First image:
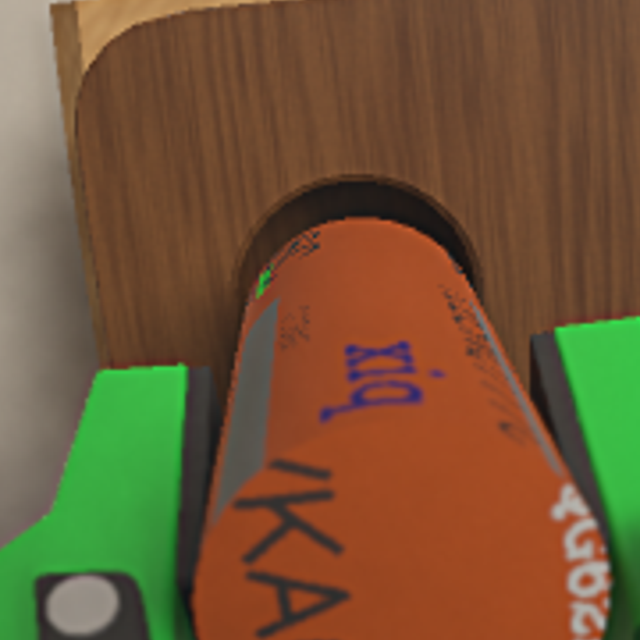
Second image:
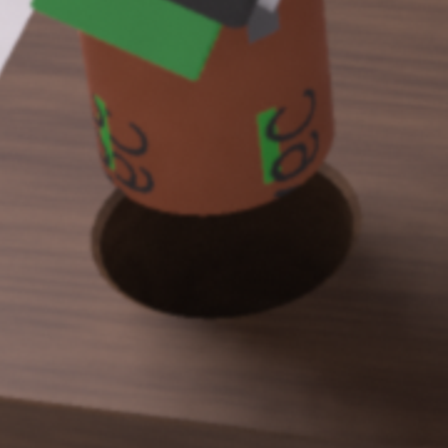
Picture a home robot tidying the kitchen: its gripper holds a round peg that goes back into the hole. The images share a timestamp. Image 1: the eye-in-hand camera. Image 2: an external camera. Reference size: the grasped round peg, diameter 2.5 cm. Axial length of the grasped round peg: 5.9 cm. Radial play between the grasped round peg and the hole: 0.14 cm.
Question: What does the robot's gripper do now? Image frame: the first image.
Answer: It's lined up and straight, so guide it straight in.
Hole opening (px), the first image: (357, 300)
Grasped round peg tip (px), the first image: (361, 333)
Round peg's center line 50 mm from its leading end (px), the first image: (394, 547)
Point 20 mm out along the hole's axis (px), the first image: (364, 352)
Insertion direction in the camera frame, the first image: [-0.09, -0.08, 0.99]
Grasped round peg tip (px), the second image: (216, 137)
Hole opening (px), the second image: (224, 227)
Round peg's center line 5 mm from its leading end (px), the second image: (211, 100)
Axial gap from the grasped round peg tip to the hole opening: 12.6 mm
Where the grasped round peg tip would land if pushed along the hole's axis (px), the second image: (227, 227)
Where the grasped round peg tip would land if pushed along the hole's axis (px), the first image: (357, 302)
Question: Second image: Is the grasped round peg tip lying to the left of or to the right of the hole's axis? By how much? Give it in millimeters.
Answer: Right, 0.3 mm
